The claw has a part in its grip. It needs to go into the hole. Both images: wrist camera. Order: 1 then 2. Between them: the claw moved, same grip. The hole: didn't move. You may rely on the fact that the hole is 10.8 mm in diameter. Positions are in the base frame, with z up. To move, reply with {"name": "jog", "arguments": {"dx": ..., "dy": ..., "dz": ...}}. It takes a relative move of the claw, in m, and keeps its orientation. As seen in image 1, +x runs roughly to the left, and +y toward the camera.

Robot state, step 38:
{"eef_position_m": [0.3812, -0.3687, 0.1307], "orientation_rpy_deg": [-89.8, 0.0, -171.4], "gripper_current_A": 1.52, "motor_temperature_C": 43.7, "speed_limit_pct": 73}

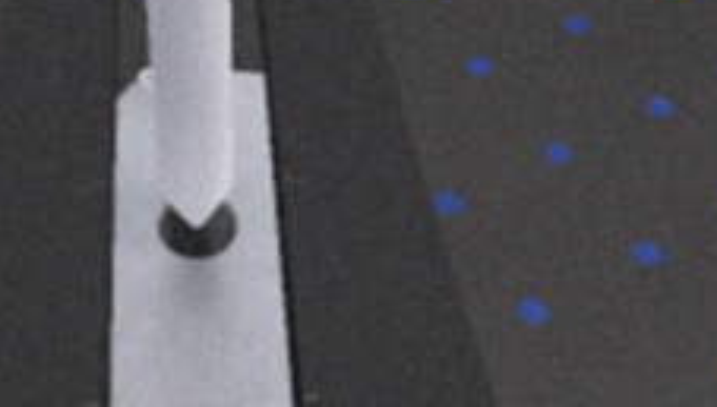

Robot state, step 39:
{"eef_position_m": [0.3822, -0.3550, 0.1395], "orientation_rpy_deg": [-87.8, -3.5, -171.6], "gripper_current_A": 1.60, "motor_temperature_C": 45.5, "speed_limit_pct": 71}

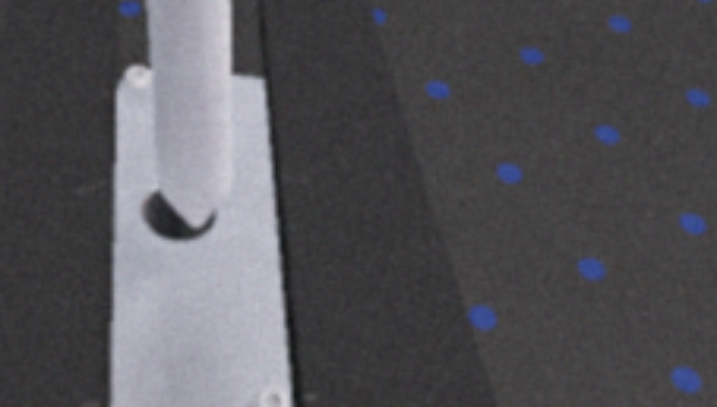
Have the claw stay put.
{"name": "jog", "arguments": {"dx": 0.0000, "dy": 0.0000, "dz": 0.0000}}

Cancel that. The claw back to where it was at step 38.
{"name": "jog", "arguments": {"dx": -0.0010, "dy": -0.0137, "dz": -0.0088}}
